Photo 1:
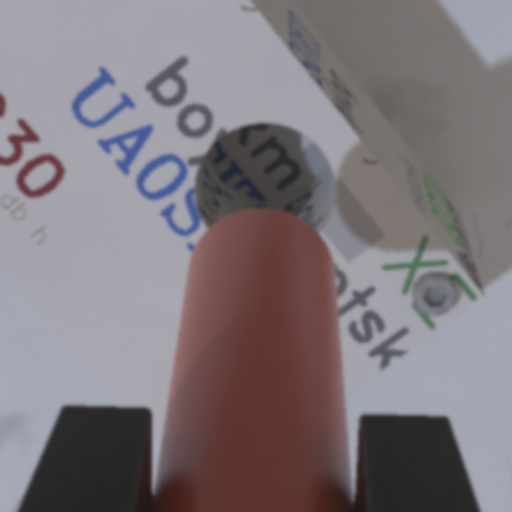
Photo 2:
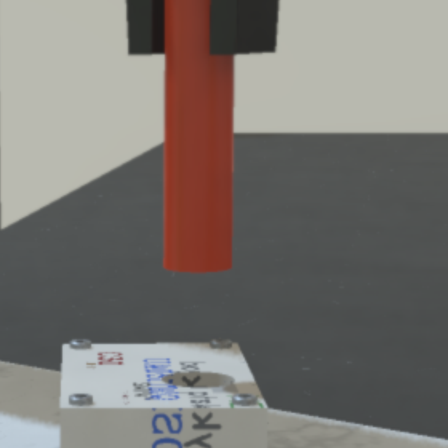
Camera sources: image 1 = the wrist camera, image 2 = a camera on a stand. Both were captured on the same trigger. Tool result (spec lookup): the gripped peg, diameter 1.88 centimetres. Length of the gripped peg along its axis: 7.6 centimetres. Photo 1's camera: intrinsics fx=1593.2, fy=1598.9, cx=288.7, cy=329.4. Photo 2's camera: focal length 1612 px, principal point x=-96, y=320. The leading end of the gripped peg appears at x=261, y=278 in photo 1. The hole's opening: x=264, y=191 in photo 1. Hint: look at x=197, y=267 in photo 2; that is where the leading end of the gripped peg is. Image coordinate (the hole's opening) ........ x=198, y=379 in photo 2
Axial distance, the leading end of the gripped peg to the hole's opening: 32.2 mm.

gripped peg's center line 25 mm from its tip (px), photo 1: x=258, y=360
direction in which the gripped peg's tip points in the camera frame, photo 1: [0.00, -0.40, 0.92]
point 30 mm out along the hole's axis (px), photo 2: x=199, y=274
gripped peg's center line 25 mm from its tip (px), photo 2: x=198, y=177
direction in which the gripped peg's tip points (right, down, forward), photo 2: [0.03, 0.98, 0.19]
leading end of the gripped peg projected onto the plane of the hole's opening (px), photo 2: x=196, y=380
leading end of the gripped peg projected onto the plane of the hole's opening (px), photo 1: x=264, y=196

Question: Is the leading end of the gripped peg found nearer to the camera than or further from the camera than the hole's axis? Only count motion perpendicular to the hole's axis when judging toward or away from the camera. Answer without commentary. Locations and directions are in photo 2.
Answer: nearer

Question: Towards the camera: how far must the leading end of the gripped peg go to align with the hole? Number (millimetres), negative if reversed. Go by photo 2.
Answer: -0.6

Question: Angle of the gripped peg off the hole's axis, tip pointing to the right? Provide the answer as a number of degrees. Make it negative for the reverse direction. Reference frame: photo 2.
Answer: 0

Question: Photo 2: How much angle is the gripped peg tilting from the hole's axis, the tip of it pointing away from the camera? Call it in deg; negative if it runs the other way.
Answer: 0

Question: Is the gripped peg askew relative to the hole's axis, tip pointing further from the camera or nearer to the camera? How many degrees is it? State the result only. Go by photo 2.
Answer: 0°
